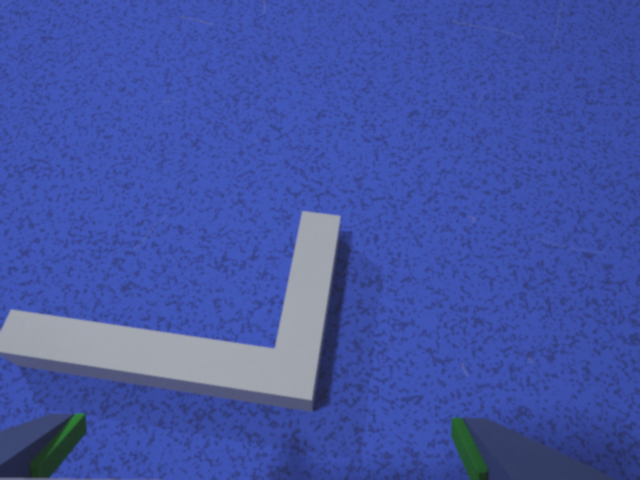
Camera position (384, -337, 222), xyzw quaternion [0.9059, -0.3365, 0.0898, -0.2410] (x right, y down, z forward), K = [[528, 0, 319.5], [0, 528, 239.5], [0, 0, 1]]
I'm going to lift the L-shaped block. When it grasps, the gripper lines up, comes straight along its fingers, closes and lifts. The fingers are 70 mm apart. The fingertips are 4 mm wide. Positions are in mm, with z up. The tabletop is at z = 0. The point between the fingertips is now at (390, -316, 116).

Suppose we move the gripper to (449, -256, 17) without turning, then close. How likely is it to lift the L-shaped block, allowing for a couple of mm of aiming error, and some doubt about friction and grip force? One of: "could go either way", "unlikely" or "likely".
likely
